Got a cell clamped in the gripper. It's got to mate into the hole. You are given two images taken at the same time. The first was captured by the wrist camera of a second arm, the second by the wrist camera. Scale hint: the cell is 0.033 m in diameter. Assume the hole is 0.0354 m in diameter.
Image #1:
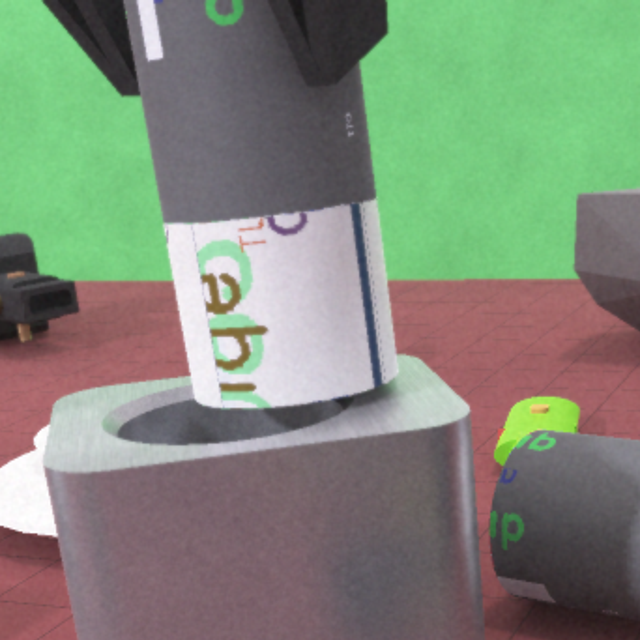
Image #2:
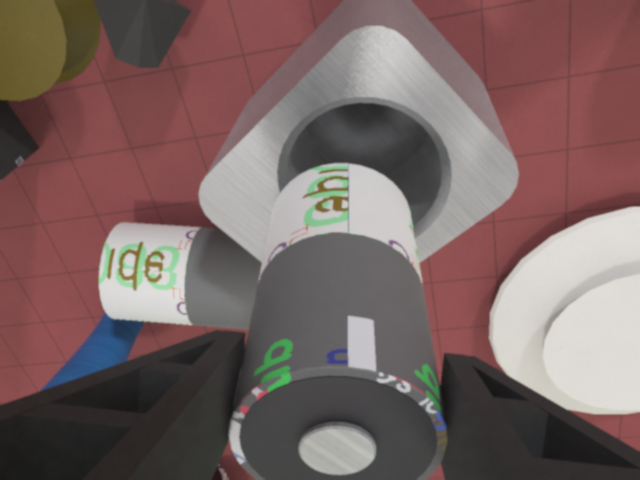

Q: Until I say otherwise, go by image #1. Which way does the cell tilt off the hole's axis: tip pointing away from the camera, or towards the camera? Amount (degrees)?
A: towards, 3 degrees
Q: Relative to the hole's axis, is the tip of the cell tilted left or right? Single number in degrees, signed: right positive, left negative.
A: 2
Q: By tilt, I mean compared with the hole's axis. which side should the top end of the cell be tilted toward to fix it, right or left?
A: right
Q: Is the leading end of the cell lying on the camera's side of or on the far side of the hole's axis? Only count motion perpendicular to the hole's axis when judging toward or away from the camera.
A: far side
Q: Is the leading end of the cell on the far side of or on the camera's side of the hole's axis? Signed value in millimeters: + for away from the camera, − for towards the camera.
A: 5.4
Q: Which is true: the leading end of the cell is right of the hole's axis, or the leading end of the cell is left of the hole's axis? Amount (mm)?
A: right, 11.2 mm
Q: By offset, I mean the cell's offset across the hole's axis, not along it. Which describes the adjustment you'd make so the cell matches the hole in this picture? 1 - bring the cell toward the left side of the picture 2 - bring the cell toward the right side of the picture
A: 1
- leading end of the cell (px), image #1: x=297, y=385
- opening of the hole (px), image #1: x=229, y=407
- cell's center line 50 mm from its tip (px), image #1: x=247, y=56
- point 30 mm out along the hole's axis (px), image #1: x=202, y=212
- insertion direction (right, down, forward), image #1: [0.07, 0.92, 0.38]
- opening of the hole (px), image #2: x=363, y=180
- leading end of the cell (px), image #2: x=340, y=225
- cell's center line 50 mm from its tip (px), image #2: x=338, y=388
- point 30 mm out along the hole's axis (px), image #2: x=357, y=256
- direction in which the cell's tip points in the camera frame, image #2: [0.05, -0.56, 0.83]
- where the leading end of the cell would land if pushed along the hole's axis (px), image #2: x=341, y=222
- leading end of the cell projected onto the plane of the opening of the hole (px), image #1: x=298, y=392
